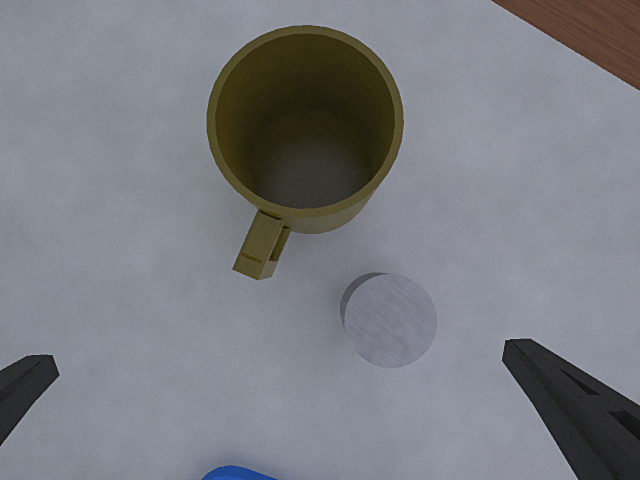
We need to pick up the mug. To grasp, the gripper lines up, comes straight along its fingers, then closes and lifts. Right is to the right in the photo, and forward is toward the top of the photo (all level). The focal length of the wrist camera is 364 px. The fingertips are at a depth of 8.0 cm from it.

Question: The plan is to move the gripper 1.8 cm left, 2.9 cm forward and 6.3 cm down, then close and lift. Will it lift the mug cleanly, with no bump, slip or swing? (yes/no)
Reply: no
